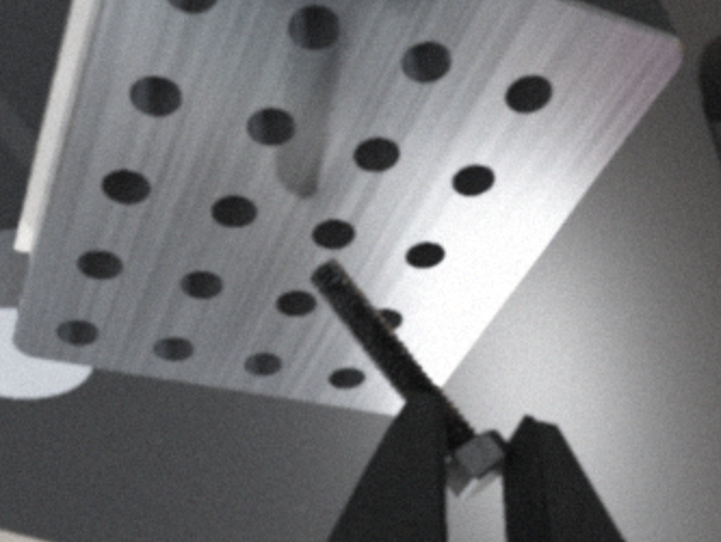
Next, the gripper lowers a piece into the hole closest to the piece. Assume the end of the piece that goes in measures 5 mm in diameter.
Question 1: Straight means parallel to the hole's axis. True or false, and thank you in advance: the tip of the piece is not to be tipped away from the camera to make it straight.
False
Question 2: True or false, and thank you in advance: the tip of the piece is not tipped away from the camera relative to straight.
True
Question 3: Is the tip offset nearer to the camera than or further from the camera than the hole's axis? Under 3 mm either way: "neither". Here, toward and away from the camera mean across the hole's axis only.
neither
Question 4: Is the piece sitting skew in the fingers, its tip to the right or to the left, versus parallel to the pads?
Left
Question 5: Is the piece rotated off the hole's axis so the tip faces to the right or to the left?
Left
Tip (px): (322, 271)
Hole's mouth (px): (333, 234)
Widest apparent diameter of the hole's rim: 44 px
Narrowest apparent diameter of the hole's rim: 31 px
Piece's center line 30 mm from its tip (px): (467, 450)
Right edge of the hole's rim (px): (355, 233)
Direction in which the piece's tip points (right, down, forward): [-0.61, -0.70, 0.36]
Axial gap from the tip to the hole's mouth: 7 mm
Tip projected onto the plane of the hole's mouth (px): (320, 234)
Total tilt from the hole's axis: 34 degrees
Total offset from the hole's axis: 2 mm
